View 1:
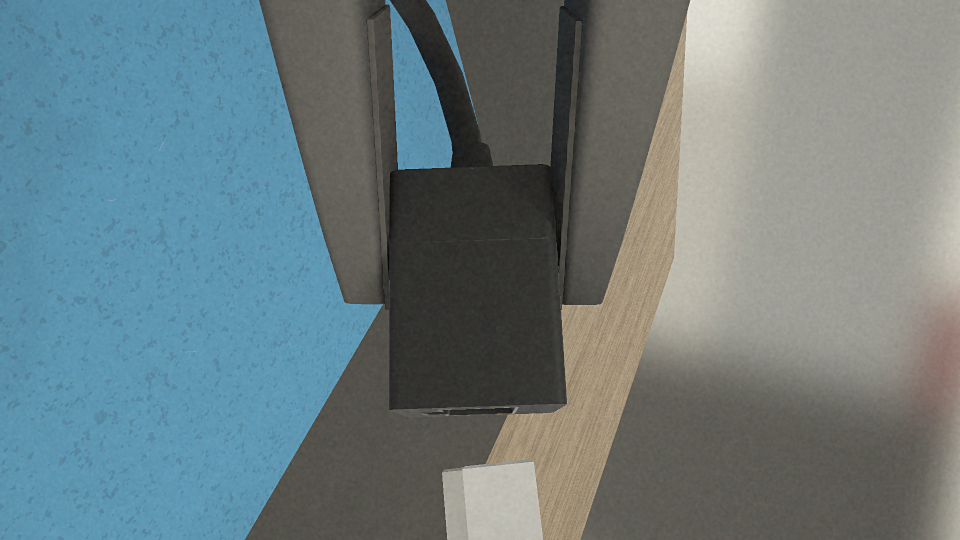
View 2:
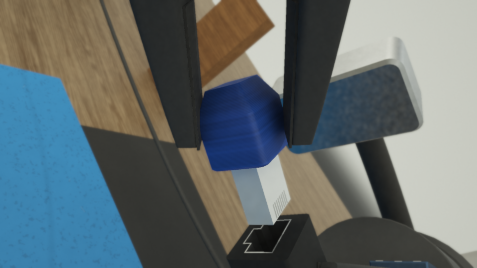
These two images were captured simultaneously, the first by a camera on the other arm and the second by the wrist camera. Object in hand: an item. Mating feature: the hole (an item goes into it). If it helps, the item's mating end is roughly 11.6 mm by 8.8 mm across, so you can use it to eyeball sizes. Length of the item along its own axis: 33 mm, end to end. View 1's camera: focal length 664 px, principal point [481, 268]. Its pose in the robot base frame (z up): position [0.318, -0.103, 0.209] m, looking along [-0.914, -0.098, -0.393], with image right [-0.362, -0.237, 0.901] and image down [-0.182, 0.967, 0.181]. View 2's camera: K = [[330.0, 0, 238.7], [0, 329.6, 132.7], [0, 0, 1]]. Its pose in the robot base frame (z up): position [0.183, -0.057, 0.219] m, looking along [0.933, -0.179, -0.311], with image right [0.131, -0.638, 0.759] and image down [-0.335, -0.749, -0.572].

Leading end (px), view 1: [498, 464]
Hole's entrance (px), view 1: [479, 411]
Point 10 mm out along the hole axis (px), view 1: [482, 512]
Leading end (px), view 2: [270, 212]
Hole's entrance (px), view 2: [268, 235]
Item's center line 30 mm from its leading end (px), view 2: [234, 94]
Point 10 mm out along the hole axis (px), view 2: [254, 200]
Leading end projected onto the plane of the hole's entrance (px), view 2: [278, 230]
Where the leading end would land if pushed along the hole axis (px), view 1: [496, 409]
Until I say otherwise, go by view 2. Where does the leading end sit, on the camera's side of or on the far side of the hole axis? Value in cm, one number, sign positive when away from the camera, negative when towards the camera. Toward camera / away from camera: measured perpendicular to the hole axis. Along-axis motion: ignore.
0.1
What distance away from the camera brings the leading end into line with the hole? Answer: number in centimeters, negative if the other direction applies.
-0.1
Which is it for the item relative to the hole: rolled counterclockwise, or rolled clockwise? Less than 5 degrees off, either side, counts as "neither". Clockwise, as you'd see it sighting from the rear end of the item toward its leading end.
neither
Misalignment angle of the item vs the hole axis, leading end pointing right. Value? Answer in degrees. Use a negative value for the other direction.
-5.0
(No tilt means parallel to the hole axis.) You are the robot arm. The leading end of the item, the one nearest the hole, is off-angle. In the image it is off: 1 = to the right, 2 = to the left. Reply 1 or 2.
2
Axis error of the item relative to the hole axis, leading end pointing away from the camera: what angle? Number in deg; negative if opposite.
-0.2
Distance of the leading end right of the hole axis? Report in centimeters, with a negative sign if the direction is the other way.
0.3
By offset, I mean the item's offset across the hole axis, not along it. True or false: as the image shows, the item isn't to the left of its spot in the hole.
True
